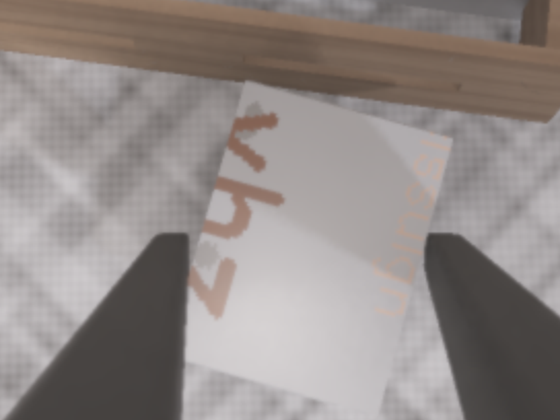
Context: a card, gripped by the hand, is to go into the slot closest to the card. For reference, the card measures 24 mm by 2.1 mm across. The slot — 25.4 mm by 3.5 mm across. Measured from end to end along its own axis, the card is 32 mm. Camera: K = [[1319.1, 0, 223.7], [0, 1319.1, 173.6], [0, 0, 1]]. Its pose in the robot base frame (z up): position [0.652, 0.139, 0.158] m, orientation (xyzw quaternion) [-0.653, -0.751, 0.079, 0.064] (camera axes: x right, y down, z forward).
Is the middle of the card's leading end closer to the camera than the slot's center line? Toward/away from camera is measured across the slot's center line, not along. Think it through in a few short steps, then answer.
Leading end at (348, 109), slot at (351, 73)
Gap along the axis ≈ 5.5 mm
Pushed straight in, it lands at (354, 62)
Its miss has a component of 11.1 px closer to the camera
Scale that way ≈ 2.53 px/mm
Offset = 11.1 / 2.53 = 4.4 mm
Final answer: Yes
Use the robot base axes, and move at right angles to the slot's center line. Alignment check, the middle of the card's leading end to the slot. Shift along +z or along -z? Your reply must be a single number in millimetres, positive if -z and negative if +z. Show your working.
Move right ≈ -0.2 mm, along [0.00, 1.00, 0.05]
Move farther from the camera ≈ 4.4 mm, along [0.00, 0.05, -1.00]
z: -0.2 × 0.05 + 4.4 × -1.0 = -4.4 mm
Final answer: 4.4
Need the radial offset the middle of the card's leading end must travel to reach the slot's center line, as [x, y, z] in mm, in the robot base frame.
[0.0, 0.0, -4.4]
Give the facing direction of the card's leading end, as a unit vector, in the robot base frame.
[-0.99, 0.14, 0.10]
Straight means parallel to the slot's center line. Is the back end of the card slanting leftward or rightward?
It slants leftward.
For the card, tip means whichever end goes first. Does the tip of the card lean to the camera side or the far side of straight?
It leans to the camera side, by 5°.
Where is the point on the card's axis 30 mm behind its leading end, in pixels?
(276, 368)
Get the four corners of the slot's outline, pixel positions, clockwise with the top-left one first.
(243, 54), (463, 84), (457, 92), (243, 63)
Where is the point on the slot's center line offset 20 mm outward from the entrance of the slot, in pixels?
(330, 241)
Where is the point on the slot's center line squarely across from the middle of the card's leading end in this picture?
(345, 119)
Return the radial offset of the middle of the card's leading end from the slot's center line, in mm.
4.4 mm
